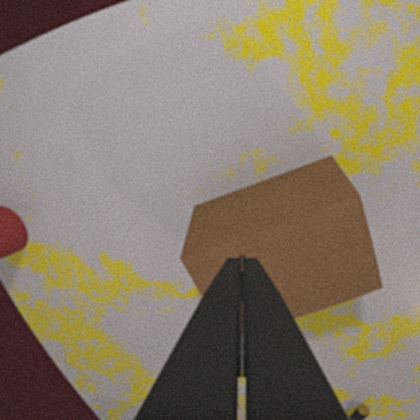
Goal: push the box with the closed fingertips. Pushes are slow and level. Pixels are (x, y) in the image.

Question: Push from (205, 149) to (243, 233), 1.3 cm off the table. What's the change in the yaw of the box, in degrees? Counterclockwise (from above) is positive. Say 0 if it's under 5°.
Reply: 28
